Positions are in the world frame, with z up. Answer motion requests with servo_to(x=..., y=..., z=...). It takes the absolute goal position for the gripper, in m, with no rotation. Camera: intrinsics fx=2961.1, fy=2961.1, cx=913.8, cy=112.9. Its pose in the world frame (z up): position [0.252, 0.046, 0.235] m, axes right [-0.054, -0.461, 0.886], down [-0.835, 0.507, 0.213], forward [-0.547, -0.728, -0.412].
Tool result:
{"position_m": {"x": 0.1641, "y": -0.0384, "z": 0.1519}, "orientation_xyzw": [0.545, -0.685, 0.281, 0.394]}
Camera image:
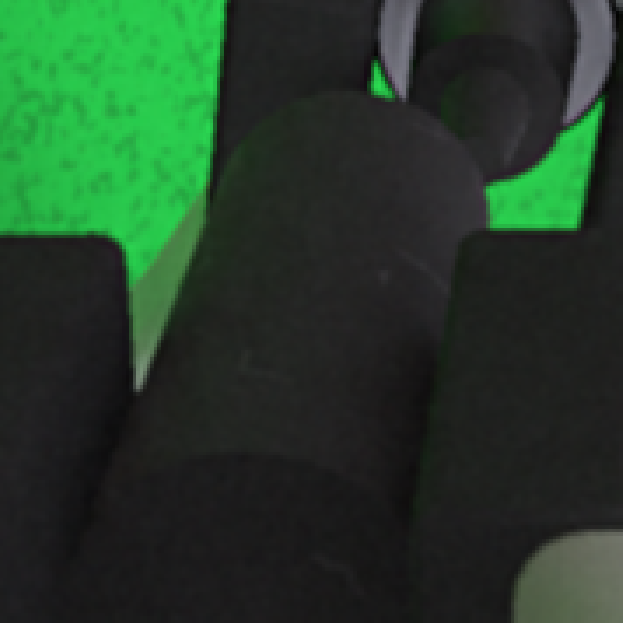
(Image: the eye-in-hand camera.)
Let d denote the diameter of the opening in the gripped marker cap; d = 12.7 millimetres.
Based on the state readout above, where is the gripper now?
{"x": 0.1641, "y": -0.0384, "z": 0.1519}
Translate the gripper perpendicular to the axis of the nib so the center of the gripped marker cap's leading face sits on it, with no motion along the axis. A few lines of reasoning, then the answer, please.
Now at {"x": 0.1641, "y": -0.0384, "z": 0.1519}
Move by {"x": -0.0016, "y": -0.0030, "z": 0.0053}
x: 0.1641 - 0.0016 = 0.1625
y: -0.0384 - 0.0030 = -0.0414
z: 0.1519 + 0.0053 = 0.1572
=> servo_to(x=0.1625, y=-0.0414, z=0.1572)
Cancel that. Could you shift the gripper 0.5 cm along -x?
servo_to(x=0.1591, y=-0.0384, z=0.1519)
